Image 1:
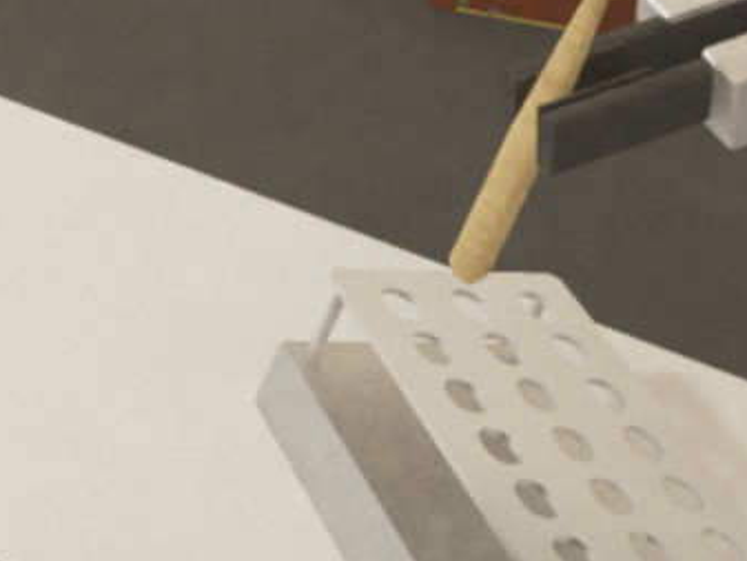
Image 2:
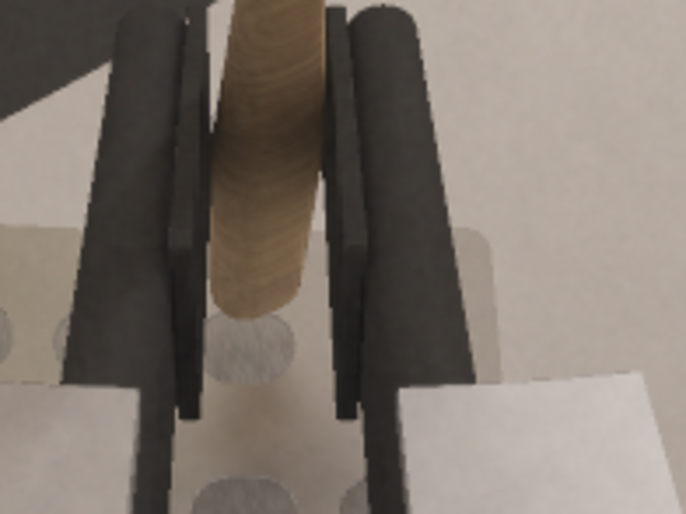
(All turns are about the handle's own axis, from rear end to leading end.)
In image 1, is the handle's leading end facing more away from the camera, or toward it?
away

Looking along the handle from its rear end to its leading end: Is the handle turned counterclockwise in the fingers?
yes
